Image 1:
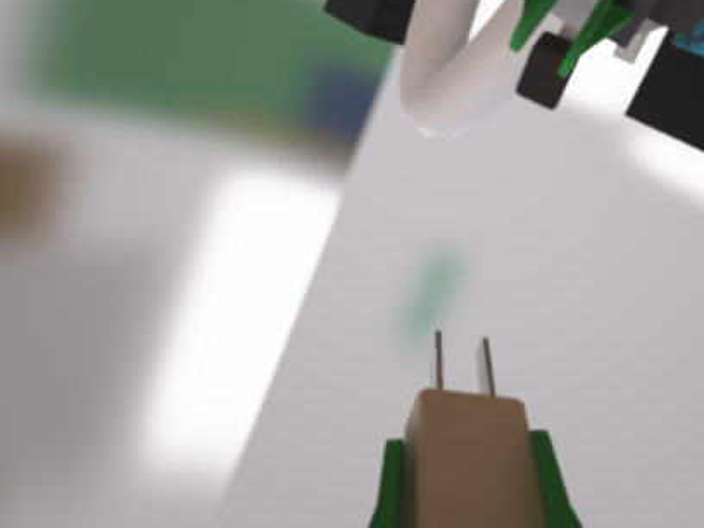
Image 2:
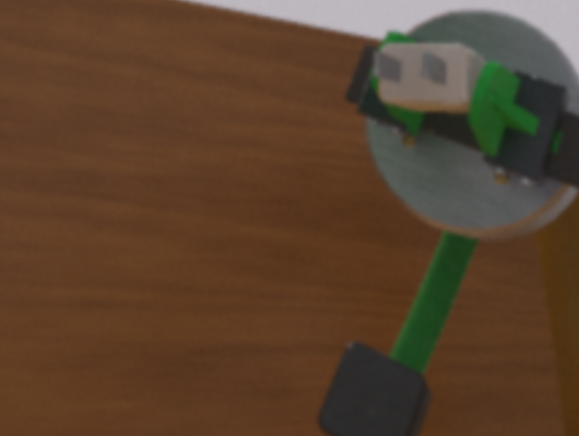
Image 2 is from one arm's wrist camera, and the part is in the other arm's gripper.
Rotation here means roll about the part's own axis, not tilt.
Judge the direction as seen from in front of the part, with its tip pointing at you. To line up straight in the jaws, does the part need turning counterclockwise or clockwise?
clockwise
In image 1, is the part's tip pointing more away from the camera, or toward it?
away
